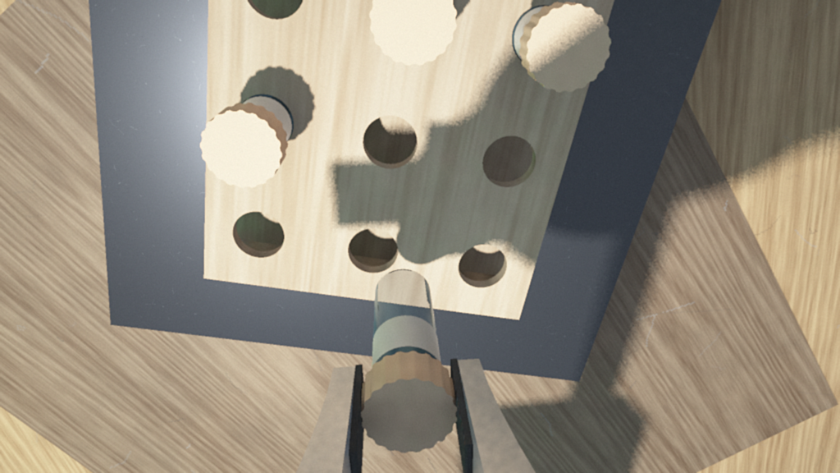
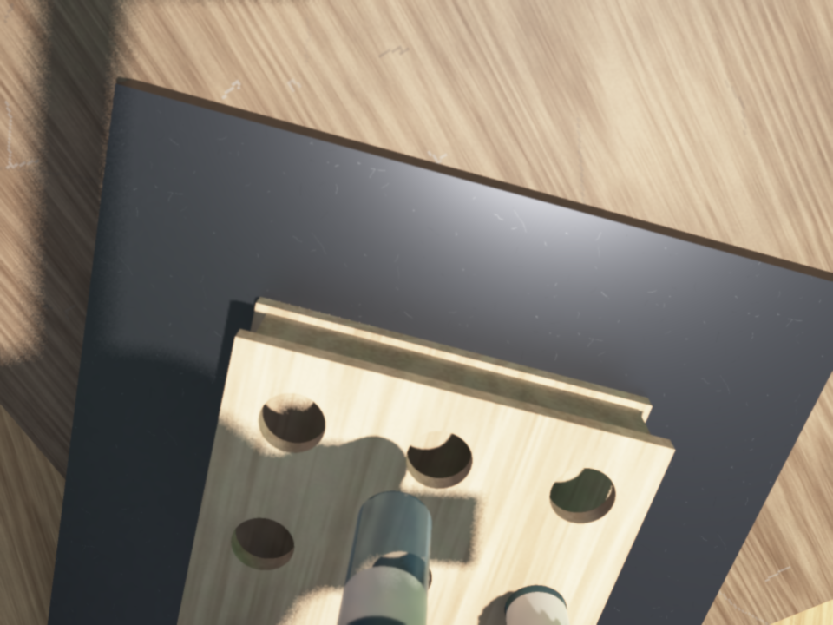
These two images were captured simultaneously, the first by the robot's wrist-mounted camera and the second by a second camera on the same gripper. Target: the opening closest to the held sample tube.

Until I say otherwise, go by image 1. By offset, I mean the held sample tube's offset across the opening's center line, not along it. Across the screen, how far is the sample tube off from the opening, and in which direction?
10.3 mm to the right
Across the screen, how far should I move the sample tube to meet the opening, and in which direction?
10.3 mm to the left
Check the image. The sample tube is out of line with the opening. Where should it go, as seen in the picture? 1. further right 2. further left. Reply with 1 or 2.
2
